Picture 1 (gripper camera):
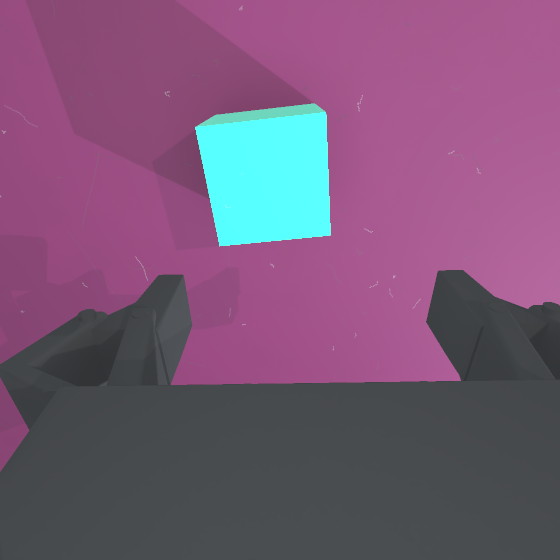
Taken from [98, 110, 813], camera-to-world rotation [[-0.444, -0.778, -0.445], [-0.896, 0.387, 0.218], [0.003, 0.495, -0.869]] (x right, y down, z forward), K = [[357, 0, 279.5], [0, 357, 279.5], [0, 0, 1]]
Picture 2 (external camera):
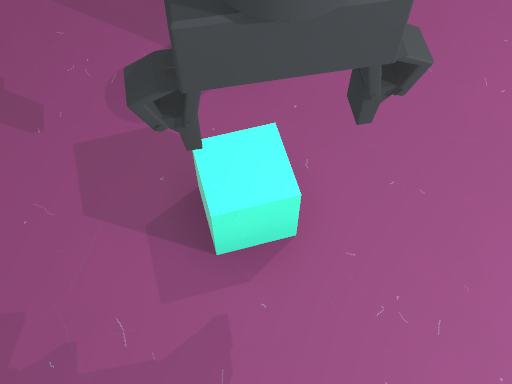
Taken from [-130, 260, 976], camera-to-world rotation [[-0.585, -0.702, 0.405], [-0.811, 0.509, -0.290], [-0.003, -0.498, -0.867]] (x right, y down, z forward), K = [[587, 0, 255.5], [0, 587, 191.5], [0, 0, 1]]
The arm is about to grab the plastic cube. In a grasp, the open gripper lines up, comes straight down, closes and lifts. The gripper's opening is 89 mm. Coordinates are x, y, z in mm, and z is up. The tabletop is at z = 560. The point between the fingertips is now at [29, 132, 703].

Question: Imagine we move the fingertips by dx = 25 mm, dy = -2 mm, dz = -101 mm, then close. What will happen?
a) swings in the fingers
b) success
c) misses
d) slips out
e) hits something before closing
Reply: b

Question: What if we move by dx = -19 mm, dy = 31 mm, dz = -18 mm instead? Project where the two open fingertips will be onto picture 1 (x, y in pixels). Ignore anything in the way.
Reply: [164, 336] and [360, 334]

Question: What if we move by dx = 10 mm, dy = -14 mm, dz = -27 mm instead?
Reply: [217, 234] and [434, 230]
